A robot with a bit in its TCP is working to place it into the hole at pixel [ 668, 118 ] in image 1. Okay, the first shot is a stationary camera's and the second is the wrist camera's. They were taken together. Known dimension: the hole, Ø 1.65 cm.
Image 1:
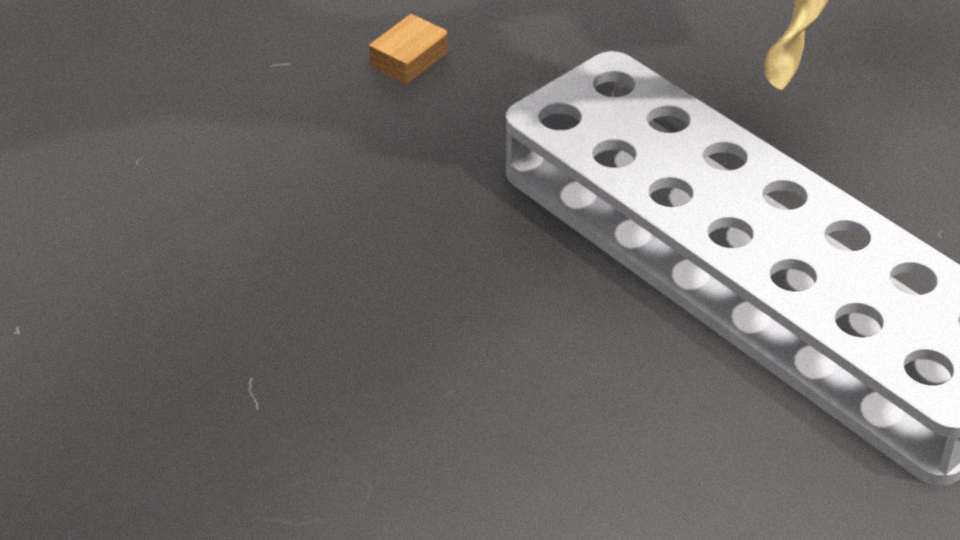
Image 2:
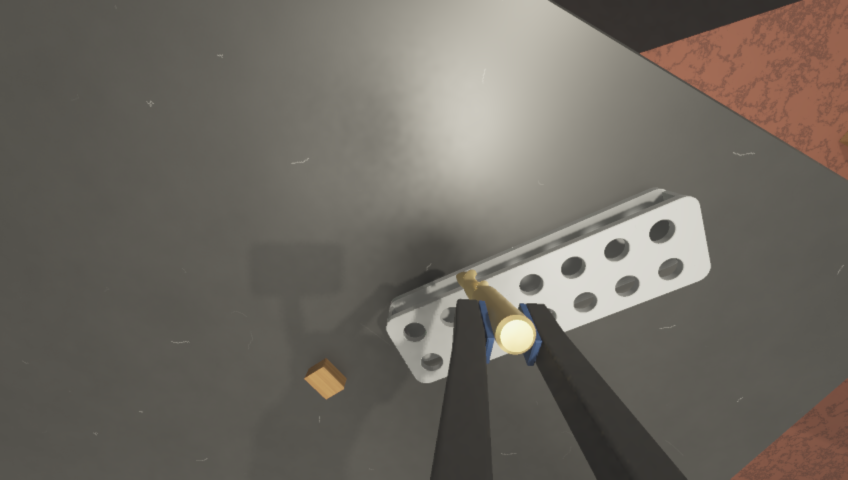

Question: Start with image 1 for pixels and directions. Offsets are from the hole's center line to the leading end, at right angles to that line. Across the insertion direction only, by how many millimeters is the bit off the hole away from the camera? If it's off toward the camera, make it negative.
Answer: +11.7 mm
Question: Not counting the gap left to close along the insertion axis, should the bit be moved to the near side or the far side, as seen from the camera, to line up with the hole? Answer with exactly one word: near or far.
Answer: near
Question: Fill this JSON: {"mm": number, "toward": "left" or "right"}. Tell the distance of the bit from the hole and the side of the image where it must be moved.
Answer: {"mm": 38.0, "toward": "left"}
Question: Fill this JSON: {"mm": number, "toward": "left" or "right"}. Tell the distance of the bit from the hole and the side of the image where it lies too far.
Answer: {"mm": 38.0, "toward": "right"}
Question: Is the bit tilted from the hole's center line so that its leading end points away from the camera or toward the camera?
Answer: Toward
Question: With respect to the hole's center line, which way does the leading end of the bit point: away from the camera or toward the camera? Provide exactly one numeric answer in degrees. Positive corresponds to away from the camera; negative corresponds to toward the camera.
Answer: -5.9
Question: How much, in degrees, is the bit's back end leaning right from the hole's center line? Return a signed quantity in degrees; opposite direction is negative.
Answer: 14.5
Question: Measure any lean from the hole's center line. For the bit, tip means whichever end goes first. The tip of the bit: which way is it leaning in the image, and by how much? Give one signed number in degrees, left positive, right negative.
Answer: 14.5°
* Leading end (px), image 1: (773, 79)
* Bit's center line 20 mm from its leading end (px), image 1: (793, 36)
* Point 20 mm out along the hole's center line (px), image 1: (671, 77)
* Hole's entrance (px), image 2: (452, 317)
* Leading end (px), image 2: (465, 275)
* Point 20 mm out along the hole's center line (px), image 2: (455, 335)
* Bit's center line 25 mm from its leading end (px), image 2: (473, 284)
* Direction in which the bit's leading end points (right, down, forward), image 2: [-0.03, -0.08, 1.00]
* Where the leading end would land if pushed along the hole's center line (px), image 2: (463, 266)
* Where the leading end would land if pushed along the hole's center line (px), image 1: (770, 108)
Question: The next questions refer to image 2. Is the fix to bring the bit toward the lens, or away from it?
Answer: Away from the lens, 37.1 mm.
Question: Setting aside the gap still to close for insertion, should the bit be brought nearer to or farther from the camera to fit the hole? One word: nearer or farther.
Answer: farther
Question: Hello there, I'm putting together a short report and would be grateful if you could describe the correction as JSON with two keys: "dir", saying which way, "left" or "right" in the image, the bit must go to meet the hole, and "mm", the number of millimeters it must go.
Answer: {"dir": "left", "mm": 14.5}
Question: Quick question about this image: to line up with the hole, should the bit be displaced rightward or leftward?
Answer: It should be displaced leftward.
